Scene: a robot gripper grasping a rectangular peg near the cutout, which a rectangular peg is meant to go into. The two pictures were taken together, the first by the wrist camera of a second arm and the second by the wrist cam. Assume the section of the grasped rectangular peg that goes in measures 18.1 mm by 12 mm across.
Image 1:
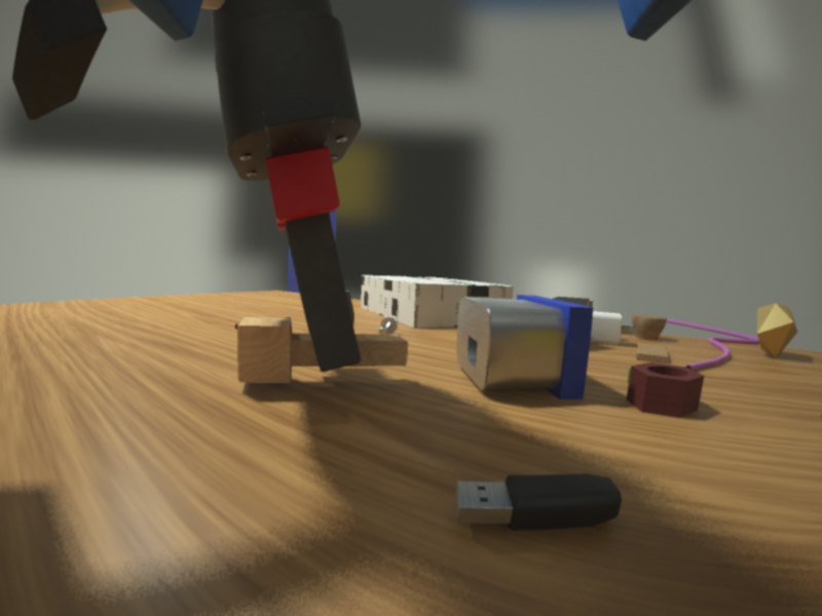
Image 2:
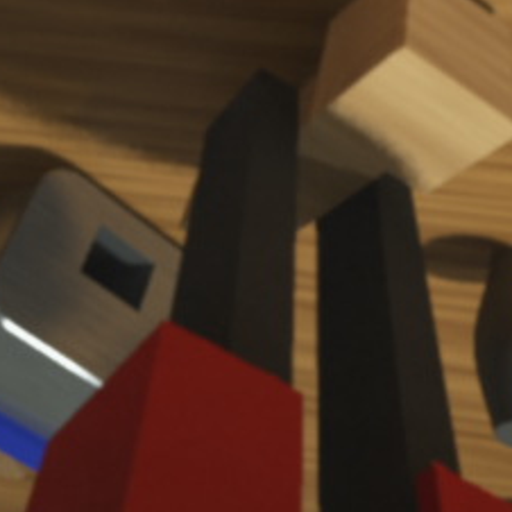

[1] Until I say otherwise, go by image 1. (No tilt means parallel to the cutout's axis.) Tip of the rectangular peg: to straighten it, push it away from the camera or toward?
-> Toward
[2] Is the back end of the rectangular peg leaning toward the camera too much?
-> Yes
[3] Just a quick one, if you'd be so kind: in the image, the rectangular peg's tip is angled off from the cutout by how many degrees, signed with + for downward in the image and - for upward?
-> -2°
